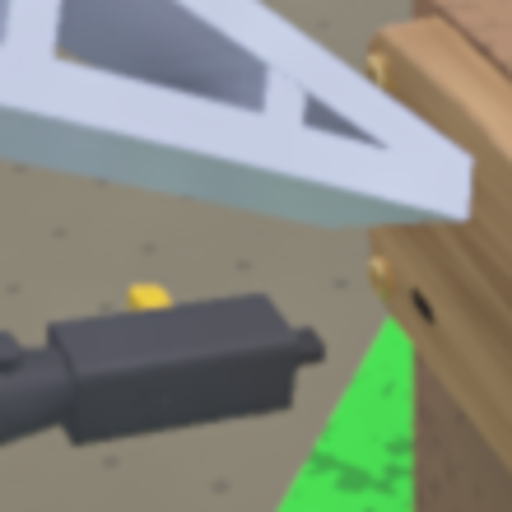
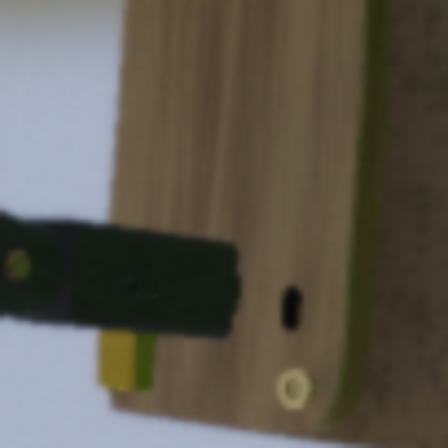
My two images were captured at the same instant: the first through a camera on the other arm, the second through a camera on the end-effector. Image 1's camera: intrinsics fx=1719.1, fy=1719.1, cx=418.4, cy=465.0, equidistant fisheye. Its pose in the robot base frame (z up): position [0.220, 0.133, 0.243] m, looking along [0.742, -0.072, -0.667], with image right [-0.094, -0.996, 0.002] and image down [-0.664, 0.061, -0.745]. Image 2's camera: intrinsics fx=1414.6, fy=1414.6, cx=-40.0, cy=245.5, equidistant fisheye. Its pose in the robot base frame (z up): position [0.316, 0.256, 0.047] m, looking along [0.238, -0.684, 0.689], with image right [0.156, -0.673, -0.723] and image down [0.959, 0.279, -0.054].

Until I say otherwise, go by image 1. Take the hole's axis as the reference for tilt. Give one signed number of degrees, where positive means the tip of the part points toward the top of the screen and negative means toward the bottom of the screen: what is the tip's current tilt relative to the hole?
-6.7
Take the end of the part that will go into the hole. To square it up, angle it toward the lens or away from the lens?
Toward the lens
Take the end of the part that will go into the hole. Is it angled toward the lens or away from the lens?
Away from the lens
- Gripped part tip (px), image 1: [316, 344]
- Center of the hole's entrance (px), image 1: [423, 306]
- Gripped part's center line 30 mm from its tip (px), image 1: [43, 387]
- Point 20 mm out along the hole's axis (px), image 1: [250, 355]
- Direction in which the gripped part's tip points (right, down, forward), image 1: [0.88, -0.17, 0.45]
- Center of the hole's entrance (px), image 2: [291, 309]
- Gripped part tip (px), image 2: [233, 292]
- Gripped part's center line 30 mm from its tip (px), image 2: [27, 268]
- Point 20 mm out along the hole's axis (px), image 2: [198, 303]
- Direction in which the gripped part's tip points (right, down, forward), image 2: [0.80, 0.10, 0.60]
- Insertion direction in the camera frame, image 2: [0.69, 0.07, 0.72]
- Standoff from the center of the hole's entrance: 13.1 mm
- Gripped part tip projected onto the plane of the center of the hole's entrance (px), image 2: [291, 296]
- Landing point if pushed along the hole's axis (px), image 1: [428, 312]
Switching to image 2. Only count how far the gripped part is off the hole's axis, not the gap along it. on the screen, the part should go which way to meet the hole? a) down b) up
a
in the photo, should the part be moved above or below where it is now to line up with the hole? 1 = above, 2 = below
2
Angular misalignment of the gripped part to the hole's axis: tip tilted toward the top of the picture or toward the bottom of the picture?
Down
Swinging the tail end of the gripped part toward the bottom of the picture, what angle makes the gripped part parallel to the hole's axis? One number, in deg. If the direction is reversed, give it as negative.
1.6
